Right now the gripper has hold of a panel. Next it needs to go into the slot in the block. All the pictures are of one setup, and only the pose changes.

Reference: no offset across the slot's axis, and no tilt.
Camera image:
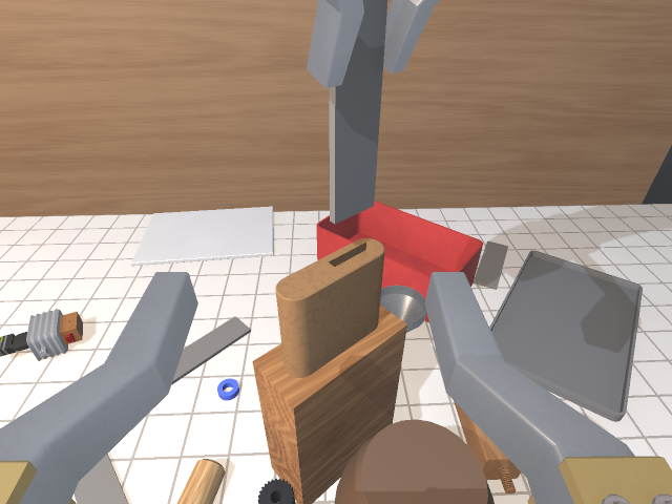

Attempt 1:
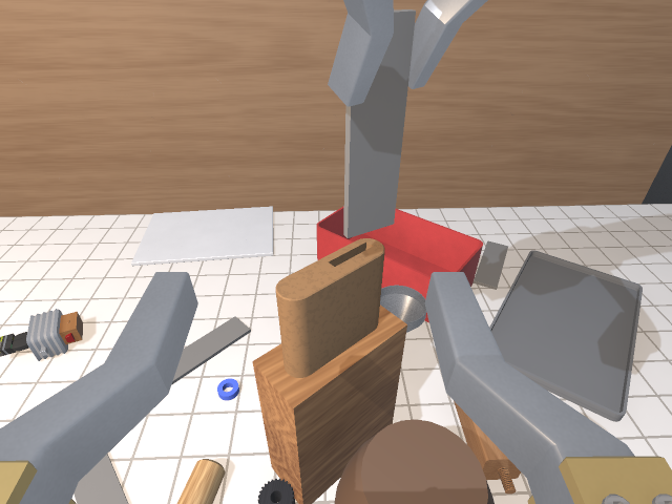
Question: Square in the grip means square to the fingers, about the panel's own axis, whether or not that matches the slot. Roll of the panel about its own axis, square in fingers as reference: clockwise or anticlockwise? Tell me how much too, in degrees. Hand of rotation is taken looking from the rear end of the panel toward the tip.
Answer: clockwise, 12°
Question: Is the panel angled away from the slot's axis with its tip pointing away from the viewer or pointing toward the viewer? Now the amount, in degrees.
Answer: 0°
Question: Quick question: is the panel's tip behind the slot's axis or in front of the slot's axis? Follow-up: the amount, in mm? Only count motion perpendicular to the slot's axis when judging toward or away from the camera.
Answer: in front, 8.8 mm
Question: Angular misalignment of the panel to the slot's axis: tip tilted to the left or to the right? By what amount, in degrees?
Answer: 0°
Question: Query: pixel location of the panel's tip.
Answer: (369, 229)
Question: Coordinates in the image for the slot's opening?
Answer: (351, 253)
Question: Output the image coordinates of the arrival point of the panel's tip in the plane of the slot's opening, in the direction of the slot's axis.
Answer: (367, 264)
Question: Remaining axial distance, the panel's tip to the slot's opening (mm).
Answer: 22.5 mm

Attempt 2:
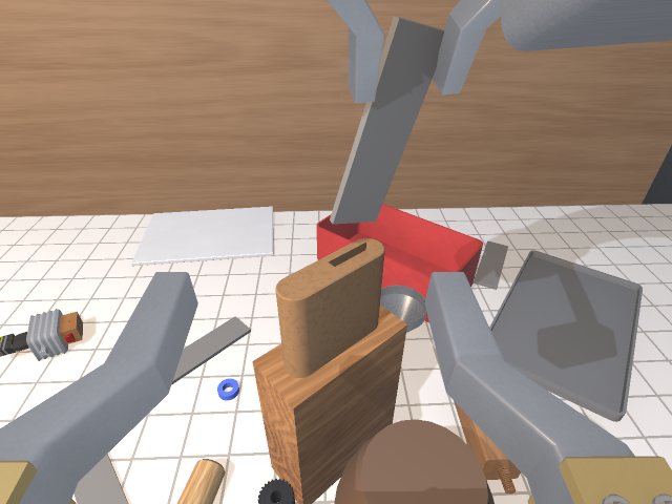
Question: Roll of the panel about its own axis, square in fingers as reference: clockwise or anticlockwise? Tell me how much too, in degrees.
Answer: anticlockwise, 15°
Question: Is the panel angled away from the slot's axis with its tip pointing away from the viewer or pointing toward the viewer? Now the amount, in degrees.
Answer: toward, 2°
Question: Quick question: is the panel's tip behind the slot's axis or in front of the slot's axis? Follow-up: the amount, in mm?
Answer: behind, 2.2 mm
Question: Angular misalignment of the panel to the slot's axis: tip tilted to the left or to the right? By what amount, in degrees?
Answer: left, 15°
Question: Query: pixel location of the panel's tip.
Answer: (353, 221)
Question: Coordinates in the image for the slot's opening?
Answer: (351, 253)
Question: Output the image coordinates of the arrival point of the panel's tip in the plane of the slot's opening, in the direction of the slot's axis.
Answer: (352, 251)
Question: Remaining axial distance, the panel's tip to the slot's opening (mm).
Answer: 20.2 mm

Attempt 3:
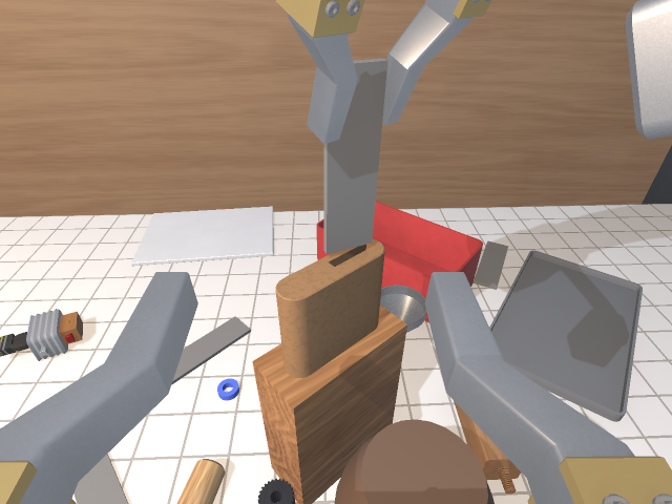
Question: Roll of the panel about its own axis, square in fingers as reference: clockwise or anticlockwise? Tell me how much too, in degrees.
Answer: clockwise, 16°
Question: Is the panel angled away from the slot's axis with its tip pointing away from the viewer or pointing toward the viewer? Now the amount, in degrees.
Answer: away, 1°
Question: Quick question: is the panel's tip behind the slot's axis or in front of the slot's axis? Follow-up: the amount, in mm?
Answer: behind, 1.8 mm
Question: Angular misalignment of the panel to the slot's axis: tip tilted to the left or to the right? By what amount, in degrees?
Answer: left, 1°
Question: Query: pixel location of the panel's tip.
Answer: (348, 246)
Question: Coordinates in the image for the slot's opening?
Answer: (351, 253)
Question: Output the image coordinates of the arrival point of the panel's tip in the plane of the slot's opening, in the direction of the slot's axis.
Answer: (348, 251)
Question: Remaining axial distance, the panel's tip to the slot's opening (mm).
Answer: 3.5 mm

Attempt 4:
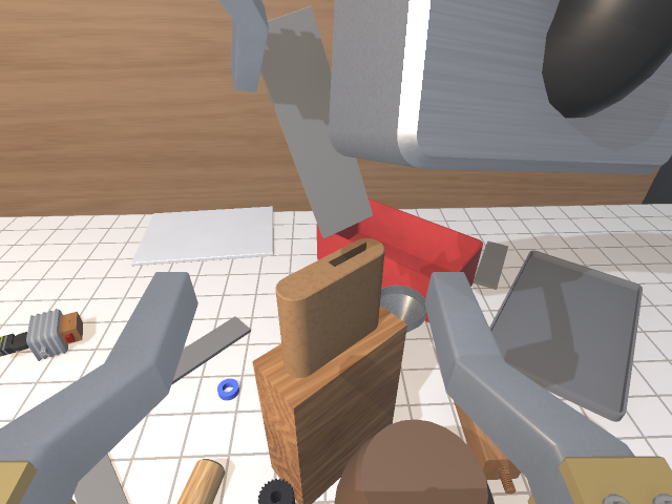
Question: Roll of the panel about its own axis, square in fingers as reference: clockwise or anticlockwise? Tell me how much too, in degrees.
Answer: clockwise, 1°
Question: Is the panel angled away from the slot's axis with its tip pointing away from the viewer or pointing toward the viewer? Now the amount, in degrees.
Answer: toward, 5°
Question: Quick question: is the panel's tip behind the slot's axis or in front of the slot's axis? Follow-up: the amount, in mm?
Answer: in front, 9.1 mm
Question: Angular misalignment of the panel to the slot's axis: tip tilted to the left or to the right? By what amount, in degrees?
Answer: right, 18°
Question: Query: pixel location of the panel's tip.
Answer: (347, 226)
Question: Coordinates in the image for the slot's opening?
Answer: (351, 253)
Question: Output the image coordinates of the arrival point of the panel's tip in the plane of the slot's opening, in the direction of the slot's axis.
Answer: (346, 263)
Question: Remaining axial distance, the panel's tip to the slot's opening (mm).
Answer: 24.3 mm

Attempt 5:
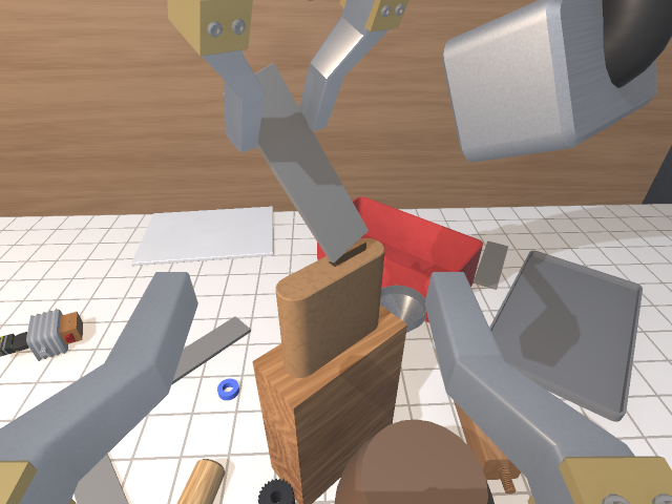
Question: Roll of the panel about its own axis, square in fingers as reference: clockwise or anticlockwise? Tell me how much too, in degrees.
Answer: clockwise, 4°
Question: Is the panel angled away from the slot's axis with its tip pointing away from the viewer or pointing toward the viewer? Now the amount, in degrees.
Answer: toward, 7°
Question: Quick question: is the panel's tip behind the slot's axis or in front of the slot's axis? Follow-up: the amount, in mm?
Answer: in front, 4.0 mm
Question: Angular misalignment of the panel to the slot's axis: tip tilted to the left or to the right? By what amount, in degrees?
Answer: right, 29°
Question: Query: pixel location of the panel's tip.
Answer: (349, 246)
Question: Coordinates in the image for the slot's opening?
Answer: (351, 253)
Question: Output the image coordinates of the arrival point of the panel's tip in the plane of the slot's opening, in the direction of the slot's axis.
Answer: (349, 258)
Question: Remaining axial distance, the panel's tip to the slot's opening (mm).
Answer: 8.1 mm

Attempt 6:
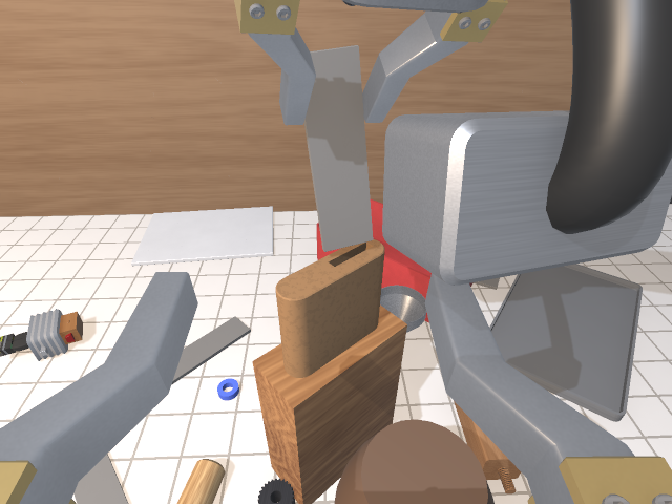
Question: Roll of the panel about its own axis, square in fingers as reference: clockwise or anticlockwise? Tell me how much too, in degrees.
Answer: clockwise, 2°
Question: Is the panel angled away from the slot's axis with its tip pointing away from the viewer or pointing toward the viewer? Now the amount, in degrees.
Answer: toward, 6°
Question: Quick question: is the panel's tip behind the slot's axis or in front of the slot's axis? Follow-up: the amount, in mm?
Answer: in front, 2.2 mm
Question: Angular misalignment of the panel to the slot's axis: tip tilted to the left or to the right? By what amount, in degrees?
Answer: right, 7°
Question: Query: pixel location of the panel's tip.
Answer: (348, 244)
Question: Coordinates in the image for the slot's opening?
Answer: (351, 253)
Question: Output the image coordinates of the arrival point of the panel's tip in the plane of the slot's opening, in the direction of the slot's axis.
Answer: (347, 256)
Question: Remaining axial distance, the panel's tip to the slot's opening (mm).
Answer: 7.7 mm

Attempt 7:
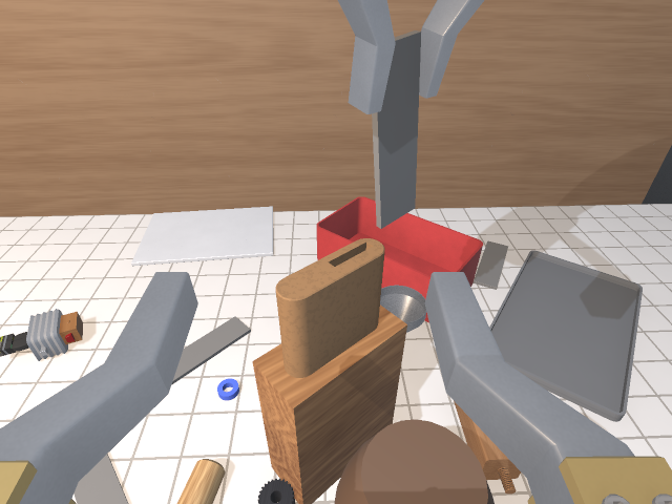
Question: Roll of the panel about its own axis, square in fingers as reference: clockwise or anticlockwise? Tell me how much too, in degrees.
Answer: clockwise, 3°
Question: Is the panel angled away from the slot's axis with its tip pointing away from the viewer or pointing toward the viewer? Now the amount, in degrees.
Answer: away, 6°
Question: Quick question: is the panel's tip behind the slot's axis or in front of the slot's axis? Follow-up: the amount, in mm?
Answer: behind, 24.4 mm
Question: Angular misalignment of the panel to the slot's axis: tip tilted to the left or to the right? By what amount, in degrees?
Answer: right, 5°
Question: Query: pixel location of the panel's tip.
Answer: (396, 217)
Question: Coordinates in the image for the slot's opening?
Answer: (351, 253)
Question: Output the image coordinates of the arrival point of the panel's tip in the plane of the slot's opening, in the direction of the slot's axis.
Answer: (394, 232)
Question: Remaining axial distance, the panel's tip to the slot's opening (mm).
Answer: 11.0 mm
